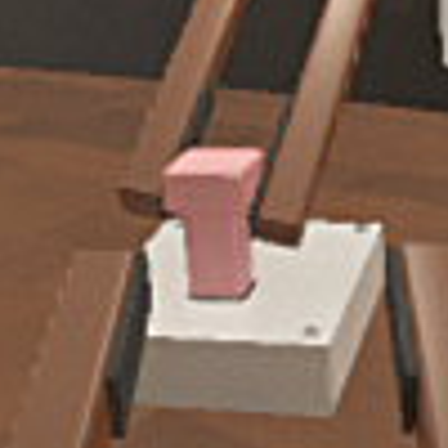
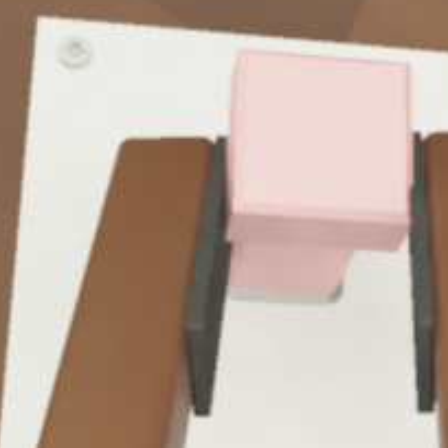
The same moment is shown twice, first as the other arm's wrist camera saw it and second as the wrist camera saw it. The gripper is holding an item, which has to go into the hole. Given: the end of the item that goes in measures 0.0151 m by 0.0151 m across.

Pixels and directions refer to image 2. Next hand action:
It's lined up and straight, so guide it straight in.
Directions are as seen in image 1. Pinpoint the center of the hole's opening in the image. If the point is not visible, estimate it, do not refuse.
(222, 289)
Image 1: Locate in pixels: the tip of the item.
(222, 285)
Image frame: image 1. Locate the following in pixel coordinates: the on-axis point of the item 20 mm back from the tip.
(216, 216)
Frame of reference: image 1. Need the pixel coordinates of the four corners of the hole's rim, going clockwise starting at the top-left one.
(201, 276), (260, 278), (244, 302), (182, 300)
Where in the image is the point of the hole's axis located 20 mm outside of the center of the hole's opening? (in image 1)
(216, 220)
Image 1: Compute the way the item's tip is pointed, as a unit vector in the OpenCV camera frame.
[0.05, 0.93, 0.36]
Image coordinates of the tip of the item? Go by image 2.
(283, 239)
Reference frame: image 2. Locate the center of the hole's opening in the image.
(282, 242)
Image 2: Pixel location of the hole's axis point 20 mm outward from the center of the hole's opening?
(304, 186)
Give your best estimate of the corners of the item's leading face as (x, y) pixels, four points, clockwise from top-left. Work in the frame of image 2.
(230, 185), (337, 192), (337, 295), (226, 288)
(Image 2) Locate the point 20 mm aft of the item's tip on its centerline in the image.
(305, 183)
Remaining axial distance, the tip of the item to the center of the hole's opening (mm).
1.0 mm
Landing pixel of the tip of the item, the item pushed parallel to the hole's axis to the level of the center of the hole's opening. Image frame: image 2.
(282, 242)
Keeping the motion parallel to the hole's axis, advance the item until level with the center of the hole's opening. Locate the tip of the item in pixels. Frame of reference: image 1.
(222, 289)
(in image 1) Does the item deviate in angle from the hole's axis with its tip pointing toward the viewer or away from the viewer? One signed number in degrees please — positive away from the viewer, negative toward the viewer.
0
